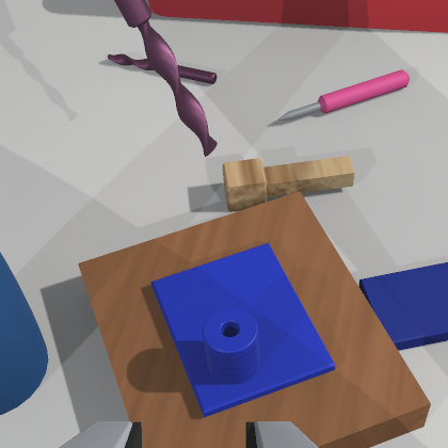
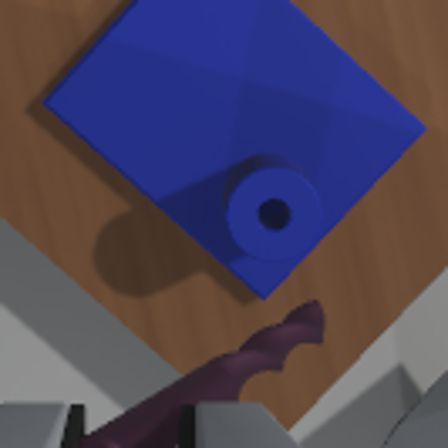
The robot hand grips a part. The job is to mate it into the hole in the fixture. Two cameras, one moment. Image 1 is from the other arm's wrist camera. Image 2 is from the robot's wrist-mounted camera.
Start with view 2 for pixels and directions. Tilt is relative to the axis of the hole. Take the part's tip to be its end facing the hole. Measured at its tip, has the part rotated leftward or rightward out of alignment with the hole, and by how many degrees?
Rightward, 24°

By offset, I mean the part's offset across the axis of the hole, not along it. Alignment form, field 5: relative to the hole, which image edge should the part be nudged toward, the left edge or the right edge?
Left edge
